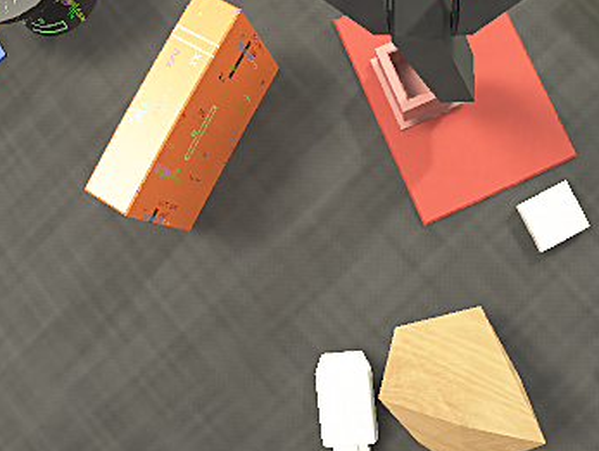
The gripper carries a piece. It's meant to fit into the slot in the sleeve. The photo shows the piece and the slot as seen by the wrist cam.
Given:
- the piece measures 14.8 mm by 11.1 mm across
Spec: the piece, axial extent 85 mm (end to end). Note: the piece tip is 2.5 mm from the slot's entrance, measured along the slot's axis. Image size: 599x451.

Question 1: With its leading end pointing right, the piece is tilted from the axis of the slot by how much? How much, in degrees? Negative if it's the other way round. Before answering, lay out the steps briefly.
Leading end at (457, 79)
50 mm back along its center line: (437, 44)
If it were straight, that would be at (465, 29)
The difference has a component of 27.5 px left
At about 3.87 px/mm, that's 27.5 / 3.87 = 7.1 mm
Its rear end leans asin(7.1 / 50) = 8° that way, so its leading end points right
Final answer: +8

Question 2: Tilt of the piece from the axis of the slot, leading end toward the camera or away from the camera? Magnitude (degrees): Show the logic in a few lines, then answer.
Leading end at (457, 79)
50 mm back along its center line: (437, 44)
If it were straight, that would be at (465, 29)
The difference has a component of 15.3 px toward the camera
At about 3.67 px/mm, that's 15.3 / 3.67 = 4.2 mm
Its rear end leans asin(4.2 / 50) = 5° that way, so its leading end points away from the camera
Final answer: 5 degrees away

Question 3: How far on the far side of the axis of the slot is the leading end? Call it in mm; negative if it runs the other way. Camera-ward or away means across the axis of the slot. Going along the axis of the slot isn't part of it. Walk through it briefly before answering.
Leading end at (457, 79), slot at (416, 68)
Gap along the axis ≈ 2.5 mm
Pushed straight in, it lands at (457, 81)
Its miss has a component of 11.0 px toward the camera
Scale that way ≈ 2.96 px/mm
Offset = 11.0 / 2.96 = 3.7 mm
Final answer: -3.7

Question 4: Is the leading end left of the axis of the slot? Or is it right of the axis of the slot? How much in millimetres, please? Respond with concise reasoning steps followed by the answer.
Leading end at (457, 79), slot at (416, 68)
Gap along the axis ≈ 2.5 mm
Pushed straight in, it lands at (457, 81)
Its miss has a component of 41.5 px right
Scale that way ≈ 3.06 px/mm
Offset = 41.5 / 3.06 = 13.6 mm
Final answer: 13.6 mm right

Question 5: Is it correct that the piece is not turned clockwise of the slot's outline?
No

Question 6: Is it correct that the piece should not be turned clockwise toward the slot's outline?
Yes

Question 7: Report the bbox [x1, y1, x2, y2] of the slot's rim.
[387, 38, 445, 99]

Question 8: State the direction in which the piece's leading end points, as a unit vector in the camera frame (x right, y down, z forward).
[0.15, 0.13, 0.98]
